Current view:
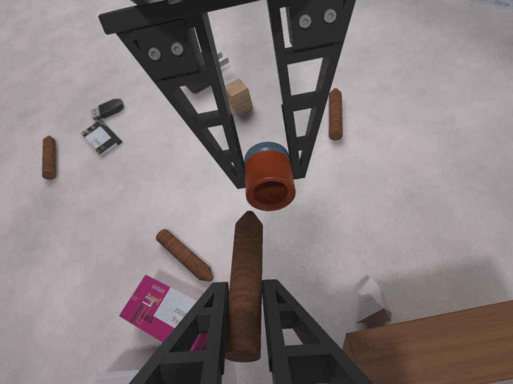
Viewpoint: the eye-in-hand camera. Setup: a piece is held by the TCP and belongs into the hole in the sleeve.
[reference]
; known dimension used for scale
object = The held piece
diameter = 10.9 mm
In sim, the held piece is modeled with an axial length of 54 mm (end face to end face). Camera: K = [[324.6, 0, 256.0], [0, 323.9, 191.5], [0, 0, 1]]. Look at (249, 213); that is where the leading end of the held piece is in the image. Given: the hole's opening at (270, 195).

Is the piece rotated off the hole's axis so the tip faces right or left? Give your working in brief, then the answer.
Tip at (249, 213)
50 mm back along its center line: (242, 343)
If it were straight, that would be at (256, 343)
The difference has a component of 13.6 px left
At about 3.37 px/mm, that's 13.6 / 3.37 = 4.0 mm
Its tail end leans asin(4.0 / 50) = 5° that way, so its tip points right
Answer: Right
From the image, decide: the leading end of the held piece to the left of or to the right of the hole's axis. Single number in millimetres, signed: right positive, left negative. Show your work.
Tip at (249, 213), hole at (270, 195)
Gap along the axis ≈ 4.8 mm
Pushed straight in, it lands at (249, 204)
Its miss has a component of 22.2 px left
Scale that way ≈ 2.46 px/mm
Offset = 22.2 / 2.46 = 9.0 mm
Answer: -9.0
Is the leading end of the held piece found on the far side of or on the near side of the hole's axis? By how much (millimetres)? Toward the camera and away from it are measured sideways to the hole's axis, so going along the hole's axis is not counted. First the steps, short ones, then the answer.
Tip at (249, 213), hole at (270, 195)
Gap along the axis ≈ 4.8 mm
Pushed straight in, it lands at (249, 204)
Its miss has a component of 7.2 px to the far side
Scale that way ≈ 1.64 px/mm
Offset = 7.2 / 1.64 = 4.4 mm
Answer: Far side, 4.4 mm
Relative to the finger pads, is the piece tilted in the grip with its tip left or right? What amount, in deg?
Right, 5 deg
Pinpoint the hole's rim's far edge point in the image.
(271, 206)
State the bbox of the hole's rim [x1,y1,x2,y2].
[253, 183, 288, 206]
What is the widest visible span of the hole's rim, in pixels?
35 px
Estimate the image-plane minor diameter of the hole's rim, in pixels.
23 px
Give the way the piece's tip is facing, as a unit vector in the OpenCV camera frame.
[0.03, -0.73, 0.69]
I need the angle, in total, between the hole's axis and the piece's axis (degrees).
5 deg
